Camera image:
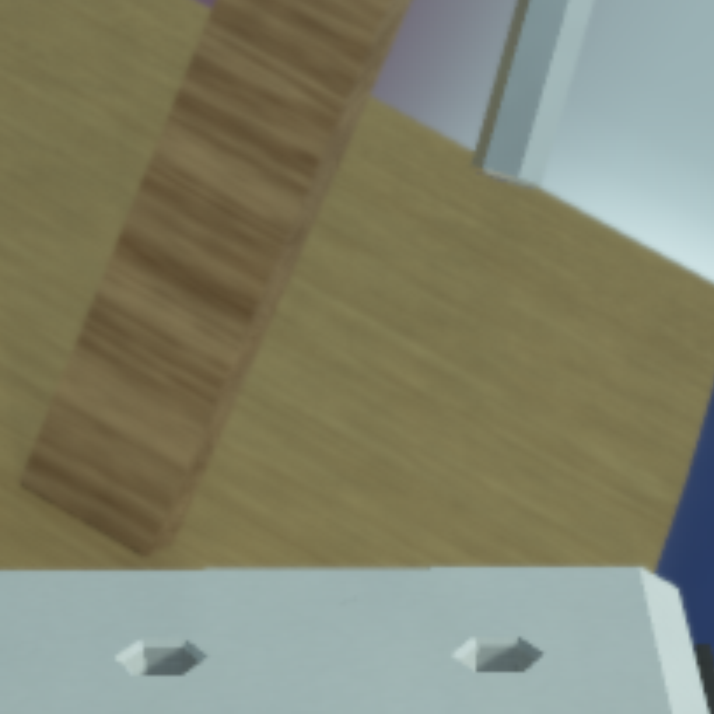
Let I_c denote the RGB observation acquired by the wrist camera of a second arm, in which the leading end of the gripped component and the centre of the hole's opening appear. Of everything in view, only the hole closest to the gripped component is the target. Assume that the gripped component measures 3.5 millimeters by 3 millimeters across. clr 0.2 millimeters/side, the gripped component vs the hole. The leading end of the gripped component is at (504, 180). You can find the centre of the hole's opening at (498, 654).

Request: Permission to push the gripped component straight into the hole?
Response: No. Tilt the gripped component's tail end 15 degrees left and 20 degrees towards the camera, pivoting on its tip. Roll it 15 degrees counterclockwise, as seen from its tail end. Move the gripped component 1.4 mm towards the camera. Then guide it straight in.

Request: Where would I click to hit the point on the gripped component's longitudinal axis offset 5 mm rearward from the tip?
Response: (534, 74)

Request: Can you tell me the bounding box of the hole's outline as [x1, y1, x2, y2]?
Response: [461, 639, 535, 669]

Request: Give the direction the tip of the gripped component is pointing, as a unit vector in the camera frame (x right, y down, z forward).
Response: [-0.27, 0.95, 0.17]

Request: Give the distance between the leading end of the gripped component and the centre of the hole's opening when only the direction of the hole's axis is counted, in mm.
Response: 23.9 mm

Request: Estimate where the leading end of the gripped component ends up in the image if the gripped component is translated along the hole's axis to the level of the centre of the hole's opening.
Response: (496, 642)

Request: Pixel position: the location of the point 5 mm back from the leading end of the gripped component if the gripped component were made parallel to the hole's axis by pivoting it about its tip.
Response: (506, 73)
